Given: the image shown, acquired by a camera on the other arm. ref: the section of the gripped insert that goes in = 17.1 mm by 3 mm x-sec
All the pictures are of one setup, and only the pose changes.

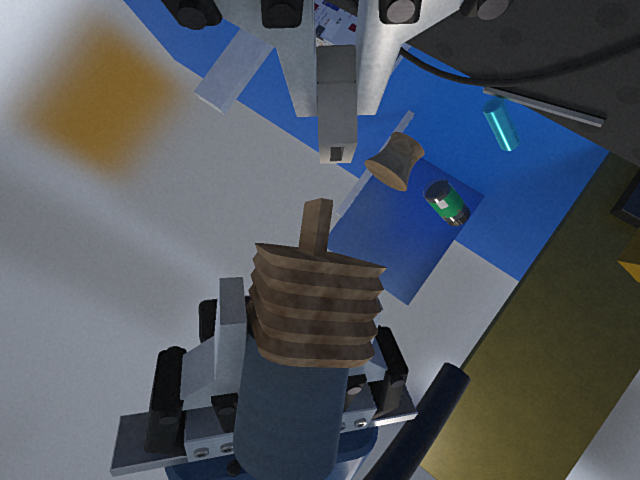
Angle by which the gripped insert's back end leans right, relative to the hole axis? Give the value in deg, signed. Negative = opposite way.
-9
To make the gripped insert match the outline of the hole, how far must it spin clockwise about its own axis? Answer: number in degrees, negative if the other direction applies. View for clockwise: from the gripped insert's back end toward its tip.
-17
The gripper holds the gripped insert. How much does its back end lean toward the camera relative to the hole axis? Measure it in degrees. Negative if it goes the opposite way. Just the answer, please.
+1
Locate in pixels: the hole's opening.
(336, 154)
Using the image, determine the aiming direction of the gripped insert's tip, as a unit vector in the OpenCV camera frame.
[0.14, -0.99, -0.02]

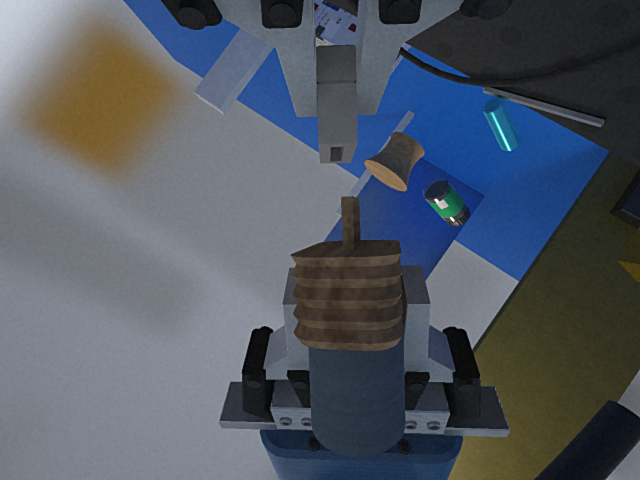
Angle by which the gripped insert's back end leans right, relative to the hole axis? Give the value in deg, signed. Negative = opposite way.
+1
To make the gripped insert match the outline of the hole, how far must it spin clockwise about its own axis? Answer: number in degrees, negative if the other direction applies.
+11
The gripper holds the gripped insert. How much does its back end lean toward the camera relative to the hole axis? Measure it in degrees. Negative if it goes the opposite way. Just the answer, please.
-3
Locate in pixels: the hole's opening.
(336, 154)
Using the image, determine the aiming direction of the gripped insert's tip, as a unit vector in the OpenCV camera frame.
[-0.04, -1.00, -0.07]

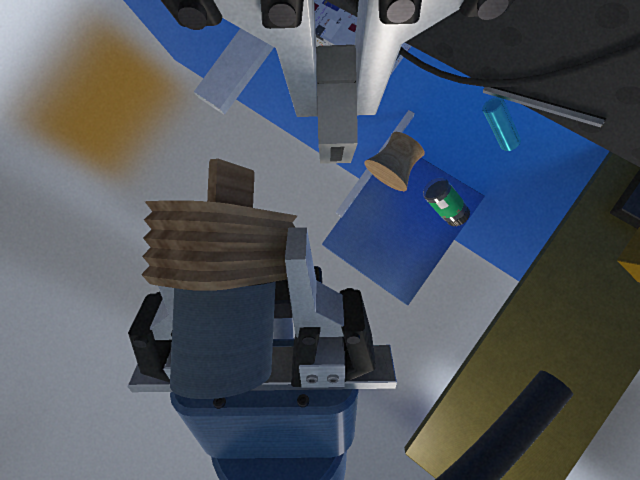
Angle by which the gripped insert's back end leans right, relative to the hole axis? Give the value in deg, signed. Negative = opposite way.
-4
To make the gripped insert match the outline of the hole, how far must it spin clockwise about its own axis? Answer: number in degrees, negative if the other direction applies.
+24
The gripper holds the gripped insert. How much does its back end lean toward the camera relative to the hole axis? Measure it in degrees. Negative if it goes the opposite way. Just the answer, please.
+1
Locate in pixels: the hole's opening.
(336, 154)
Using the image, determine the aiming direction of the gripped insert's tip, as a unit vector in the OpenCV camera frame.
[0.05, -1.00, 0.00]

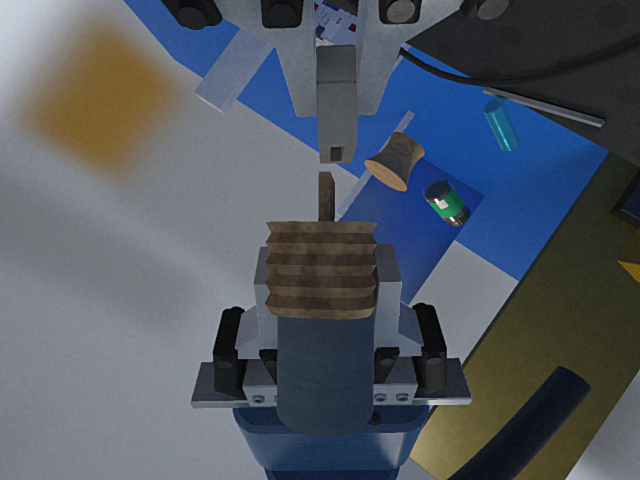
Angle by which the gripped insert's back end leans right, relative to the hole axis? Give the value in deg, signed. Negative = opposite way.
-2
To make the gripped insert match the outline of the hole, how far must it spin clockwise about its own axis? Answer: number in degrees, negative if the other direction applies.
+5
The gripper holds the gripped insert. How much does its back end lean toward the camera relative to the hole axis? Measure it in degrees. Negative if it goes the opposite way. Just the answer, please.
+1
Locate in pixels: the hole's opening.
(336, 154)
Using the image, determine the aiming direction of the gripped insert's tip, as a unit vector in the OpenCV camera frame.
[0.01, -1.00, 0.00]

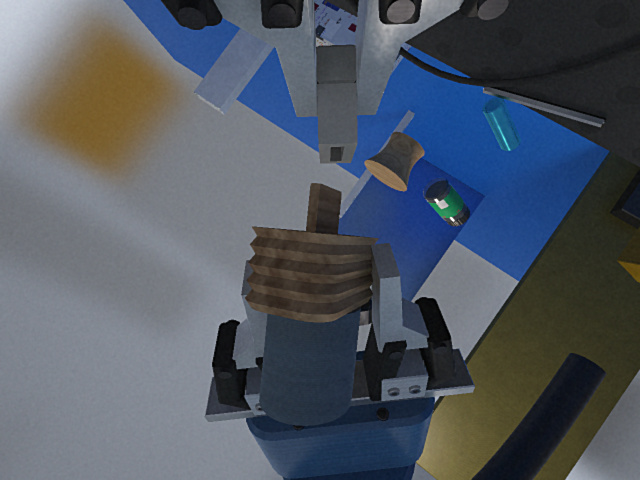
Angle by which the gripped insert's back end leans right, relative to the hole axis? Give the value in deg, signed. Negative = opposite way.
-7
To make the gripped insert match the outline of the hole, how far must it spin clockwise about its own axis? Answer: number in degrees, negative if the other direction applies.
+23
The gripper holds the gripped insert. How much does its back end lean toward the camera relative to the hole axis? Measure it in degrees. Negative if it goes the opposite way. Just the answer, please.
0
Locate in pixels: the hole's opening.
(336, 154)
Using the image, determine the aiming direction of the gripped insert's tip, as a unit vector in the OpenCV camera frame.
[0.10, -0.99, -0.03]

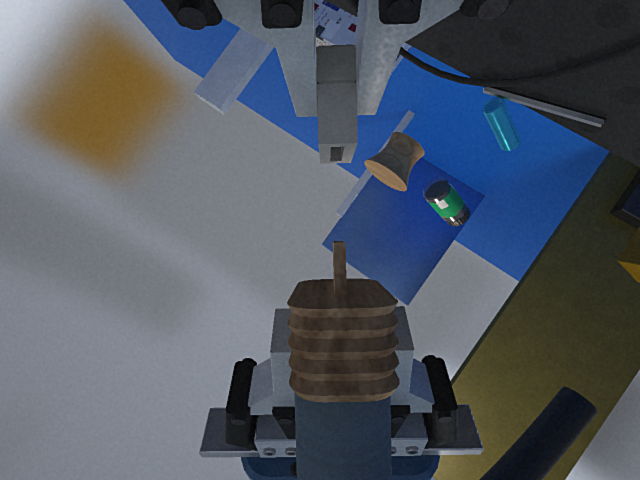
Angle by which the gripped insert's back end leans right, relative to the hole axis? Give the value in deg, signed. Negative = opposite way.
0
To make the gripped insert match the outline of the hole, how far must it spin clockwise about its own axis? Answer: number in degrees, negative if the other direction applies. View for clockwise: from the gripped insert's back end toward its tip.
0
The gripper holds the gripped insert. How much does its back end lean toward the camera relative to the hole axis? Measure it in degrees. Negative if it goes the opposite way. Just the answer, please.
0
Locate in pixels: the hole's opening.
(336, 154)
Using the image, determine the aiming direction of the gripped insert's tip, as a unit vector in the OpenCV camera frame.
[-0.02, -1.00, -0.02]

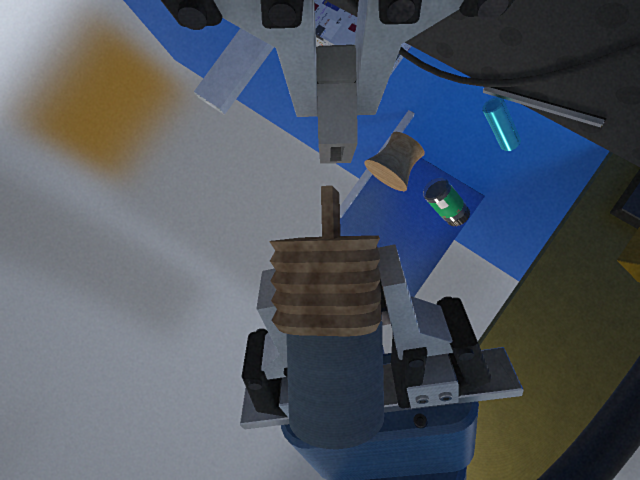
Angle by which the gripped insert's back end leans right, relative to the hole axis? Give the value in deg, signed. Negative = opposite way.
0
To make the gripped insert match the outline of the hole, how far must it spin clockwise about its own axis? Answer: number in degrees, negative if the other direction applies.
+8
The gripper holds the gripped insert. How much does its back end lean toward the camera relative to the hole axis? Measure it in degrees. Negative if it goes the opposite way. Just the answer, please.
0
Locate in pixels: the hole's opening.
(336, 154)
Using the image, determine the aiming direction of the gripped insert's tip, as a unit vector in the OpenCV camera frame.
[-0.03, -1.00, -0.03]

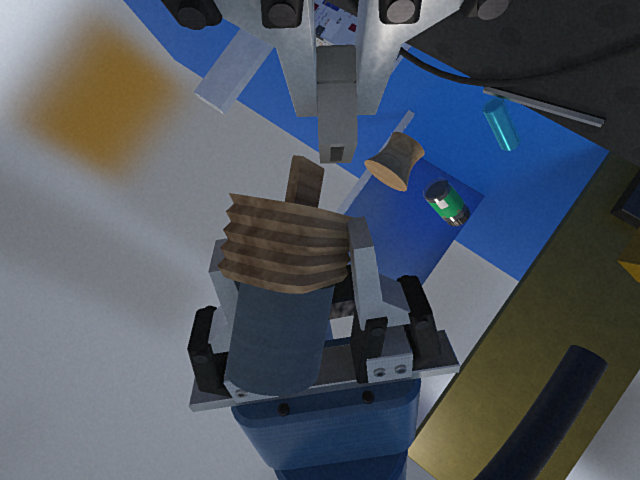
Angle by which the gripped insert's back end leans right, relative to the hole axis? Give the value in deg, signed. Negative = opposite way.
-11
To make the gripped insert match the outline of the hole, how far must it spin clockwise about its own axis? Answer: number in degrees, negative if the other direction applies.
+20
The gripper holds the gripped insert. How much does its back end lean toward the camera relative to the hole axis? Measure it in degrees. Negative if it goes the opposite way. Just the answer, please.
-2
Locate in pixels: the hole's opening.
(336, 154)
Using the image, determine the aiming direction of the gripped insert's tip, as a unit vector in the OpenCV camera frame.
[0.17, -0.98, -0.06]
